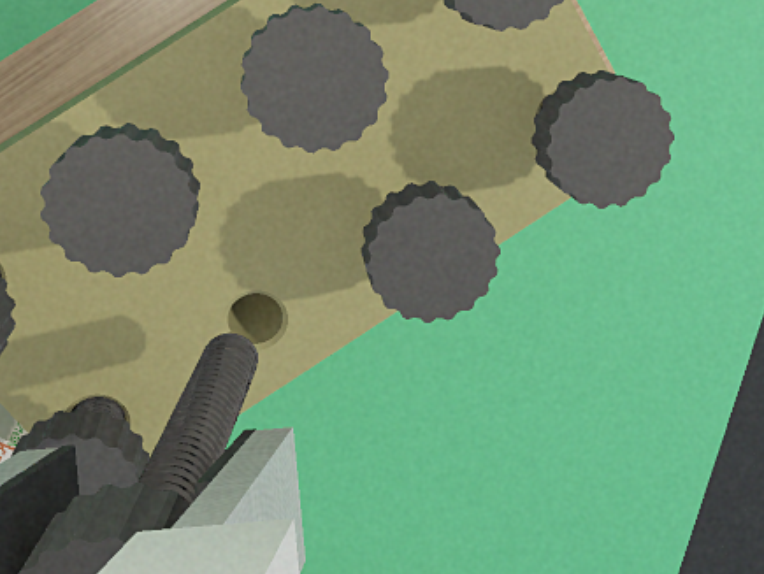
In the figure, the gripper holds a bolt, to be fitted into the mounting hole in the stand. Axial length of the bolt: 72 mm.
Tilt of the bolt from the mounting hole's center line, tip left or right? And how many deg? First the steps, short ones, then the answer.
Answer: Tip at (231, 356)
50 mm back along its center line: (162, 512)
If it were straight, that would be at (222, 491)
The difference has a component of 59.5 px left
At about 6.42 px/mm, that's 59.5 / 6.42 = 9.3 mm
Its back end leans asin(9.3 / 50) = 11° that way, so its tip points right
So: 11° right
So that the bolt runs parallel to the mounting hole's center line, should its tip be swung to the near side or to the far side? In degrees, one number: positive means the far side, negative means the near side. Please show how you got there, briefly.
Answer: Tip at (231, 356)
50 mm back along its center line: (162, 512)
If it were straight, that would be at (222, 491)
The difference has a component of 22.9 px to the far side
At about 5.45 px/mm, that's 22.9 / 5.45 = 4.2 mm
Its back end leans asin(4.2 / 50) = 5° that way, so its tip points to the near side
So: 5
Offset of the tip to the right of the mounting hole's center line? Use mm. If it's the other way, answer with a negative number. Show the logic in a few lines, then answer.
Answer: Tip at (231, 356), mounting hole at (255, 320)
Gap along the axis ≈ 22.5 mm
Pushed straight in, it lands at (234, 315)
Its miss has a component of 20.6 px left
Scale that way ≈ 4.26 px/mm
Offset = 20.6 / 4.26 = 4.8 mm
So: -4.8
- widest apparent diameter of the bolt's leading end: 54 px
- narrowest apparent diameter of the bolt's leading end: 46 px
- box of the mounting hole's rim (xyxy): [227, 295, 283, 346]
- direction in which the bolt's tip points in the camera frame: [-0.01, -0.32, 0.95]
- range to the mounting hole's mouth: 22.0 cm
